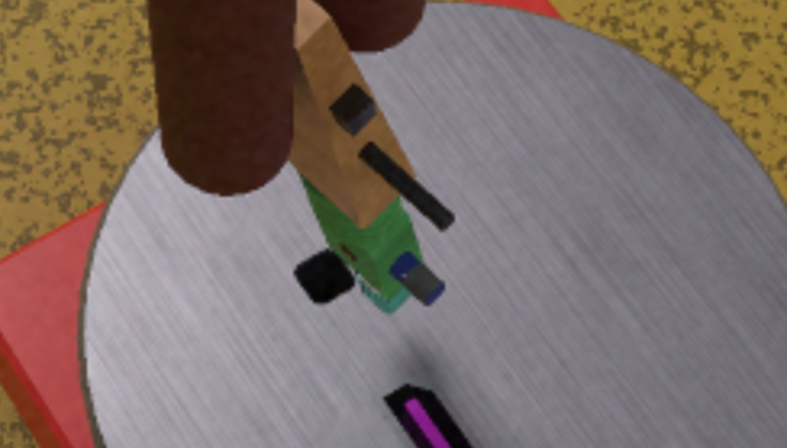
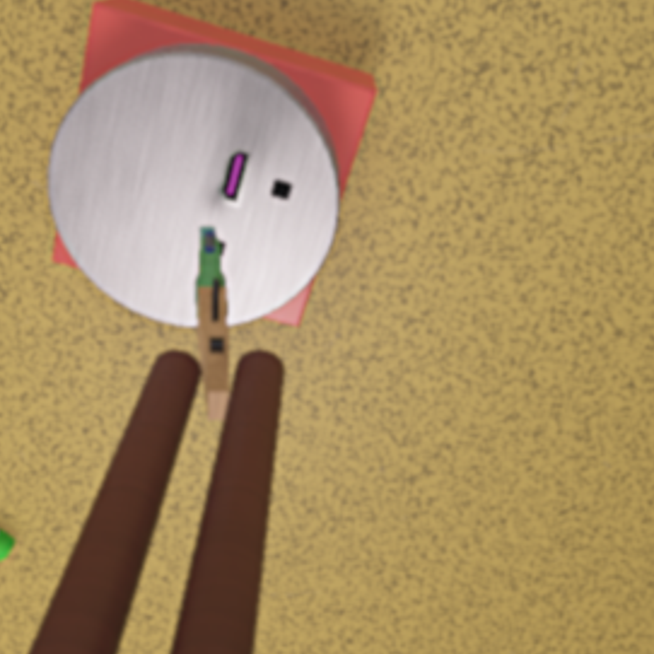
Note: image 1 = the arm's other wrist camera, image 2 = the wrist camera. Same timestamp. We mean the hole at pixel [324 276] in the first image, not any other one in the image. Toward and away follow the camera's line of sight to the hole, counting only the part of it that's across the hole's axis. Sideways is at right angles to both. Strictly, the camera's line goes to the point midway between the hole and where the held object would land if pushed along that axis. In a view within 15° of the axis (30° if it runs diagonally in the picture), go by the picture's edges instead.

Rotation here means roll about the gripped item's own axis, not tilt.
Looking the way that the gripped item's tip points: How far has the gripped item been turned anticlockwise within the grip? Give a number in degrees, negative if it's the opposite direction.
-6.1

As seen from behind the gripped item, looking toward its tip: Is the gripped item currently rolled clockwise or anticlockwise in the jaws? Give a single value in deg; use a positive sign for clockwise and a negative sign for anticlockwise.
6.1
